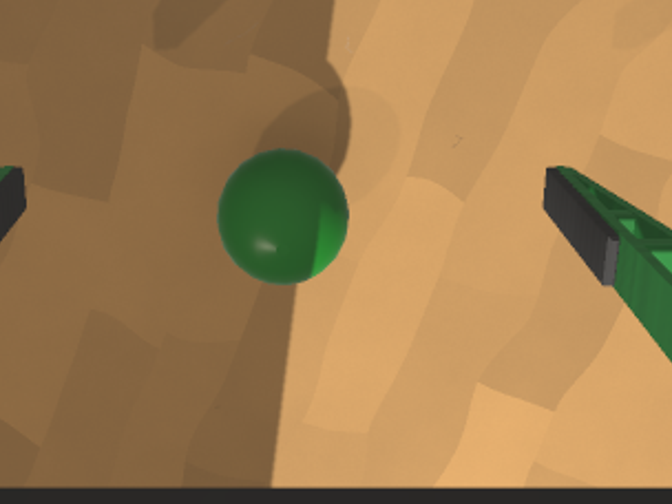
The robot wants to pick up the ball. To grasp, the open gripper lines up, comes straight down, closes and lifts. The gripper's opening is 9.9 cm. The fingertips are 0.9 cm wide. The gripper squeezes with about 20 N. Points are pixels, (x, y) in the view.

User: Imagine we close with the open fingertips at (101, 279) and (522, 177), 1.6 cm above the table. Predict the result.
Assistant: It's held firmly, and lifts cleanly.
